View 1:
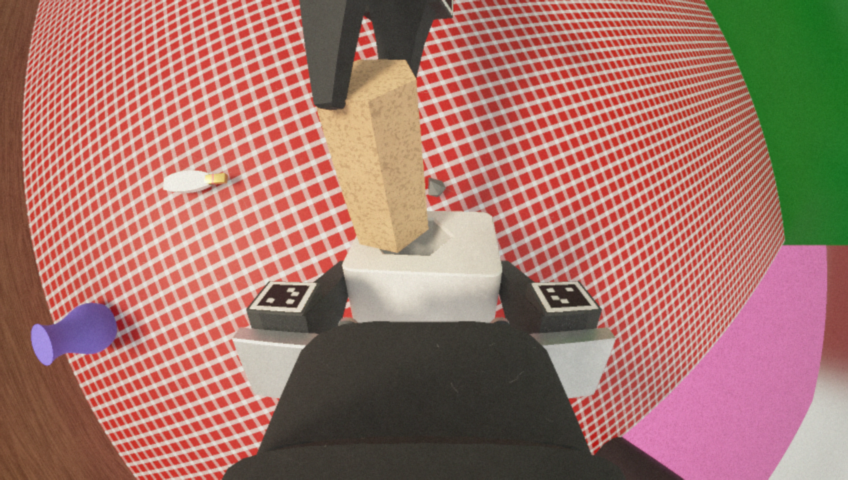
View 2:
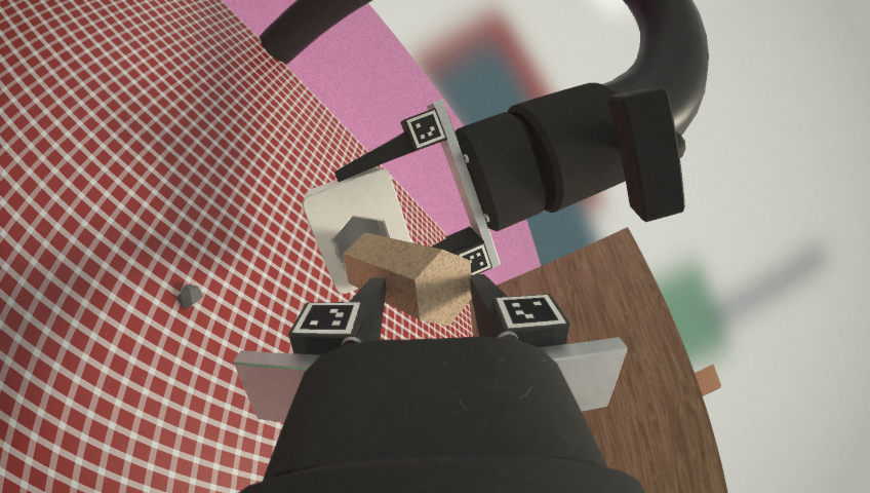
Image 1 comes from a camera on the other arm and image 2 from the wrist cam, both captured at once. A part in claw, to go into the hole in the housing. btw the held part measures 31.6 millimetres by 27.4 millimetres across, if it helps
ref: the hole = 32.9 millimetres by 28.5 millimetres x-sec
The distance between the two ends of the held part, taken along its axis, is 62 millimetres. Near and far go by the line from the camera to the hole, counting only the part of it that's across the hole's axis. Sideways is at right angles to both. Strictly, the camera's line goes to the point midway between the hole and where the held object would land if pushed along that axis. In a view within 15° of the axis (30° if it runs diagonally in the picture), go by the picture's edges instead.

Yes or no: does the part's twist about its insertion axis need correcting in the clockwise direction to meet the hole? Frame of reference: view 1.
No
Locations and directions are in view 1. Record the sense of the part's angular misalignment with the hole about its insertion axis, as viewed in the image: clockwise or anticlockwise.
clockwise
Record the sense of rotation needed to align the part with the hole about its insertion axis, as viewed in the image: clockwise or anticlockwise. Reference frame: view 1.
anticlockwise
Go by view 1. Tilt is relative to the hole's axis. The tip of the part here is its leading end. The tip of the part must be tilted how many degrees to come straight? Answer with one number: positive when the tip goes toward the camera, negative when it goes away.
+20°
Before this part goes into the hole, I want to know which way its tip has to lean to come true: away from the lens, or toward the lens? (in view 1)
Toward the lens
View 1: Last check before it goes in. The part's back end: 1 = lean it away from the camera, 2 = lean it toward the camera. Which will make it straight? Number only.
1
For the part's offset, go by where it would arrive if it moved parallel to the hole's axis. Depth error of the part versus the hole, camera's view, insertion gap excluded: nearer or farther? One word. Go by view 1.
farther
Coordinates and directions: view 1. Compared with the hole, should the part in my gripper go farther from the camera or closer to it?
It should go closer to the camera.
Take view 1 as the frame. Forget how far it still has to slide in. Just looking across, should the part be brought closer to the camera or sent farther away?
closer
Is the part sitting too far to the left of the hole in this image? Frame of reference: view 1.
Yes
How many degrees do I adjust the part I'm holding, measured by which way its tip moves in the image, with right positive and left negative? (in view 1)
-4°
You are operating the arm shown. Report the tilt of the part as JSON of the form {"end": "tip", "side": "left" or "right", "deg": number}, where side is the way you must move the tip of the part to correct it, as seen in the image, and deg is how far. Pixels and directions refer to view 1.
{"end": "tip", "side": "left", "deg": 4}
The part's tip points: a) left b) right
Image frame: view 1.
b
